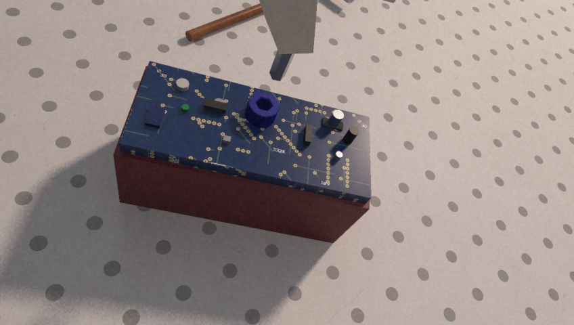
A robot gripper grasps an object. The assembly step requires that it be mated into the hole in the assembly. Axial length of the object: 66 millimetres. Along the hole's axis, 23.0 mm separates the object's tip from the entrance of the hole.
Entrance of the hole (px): [264, 103]
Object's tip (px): [276, 74]
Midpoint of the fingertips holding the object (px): [298, 33]
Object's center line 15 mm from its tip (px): [284, 56]
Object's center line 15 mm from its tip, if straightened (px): [286, 48]
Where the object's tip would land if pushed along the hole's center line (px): [264, 108]
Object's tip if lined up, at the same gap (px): [276, 69]
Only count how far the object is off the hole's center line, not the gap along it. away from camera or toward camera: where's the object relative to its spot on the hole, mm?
toward camera, 2.7 mm
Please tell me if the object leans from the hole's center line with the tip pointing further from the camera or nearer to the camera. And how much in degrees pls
Further, 16.6°
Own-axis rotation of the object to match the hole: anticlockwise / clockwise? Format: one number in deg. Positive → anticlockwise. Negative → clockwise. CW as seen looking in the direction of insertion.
-0.8
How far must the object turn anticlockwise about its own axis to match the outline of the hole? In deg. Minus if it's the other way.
-0.8
